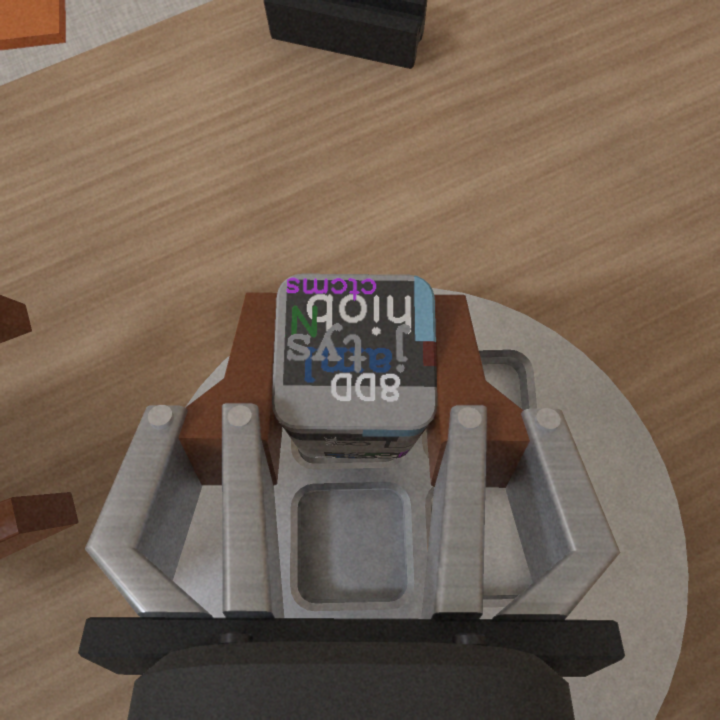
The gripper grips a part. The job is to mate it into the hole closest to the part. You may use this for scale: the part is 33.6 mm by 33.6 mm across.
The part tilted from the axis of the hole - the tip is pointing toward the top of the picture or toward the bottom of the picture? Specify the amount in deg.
1° down
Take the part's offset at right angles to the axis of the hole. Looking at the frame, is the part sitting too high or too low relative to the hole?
Too low
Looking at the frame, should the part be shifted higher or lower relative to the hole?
Higher
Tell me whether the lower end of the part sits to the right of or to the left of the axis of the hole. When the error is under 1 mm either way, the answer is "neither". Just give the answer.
Right
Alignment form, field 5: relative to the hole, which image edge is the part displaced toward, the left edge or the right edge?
Right edge
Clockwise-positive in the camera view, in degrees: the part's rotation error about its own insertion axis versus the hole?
2°
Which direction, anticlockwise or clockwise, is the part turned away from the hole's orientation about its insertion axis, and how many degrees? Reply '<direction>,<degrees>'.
clockwise,2
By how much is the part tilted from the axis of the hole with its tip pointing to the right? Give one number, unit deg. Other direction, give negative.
-1
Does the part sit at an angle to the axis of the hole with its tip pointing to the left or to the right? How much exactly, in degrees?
1° left
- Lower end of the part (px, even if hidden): [354, 400]
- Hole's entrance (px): [348, 409]
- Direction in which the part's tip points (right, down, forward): [-0.01, 0.26, 0.96]
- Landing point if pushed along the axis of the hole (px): [356, 413]
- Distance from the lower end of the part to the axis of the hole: 3 mm
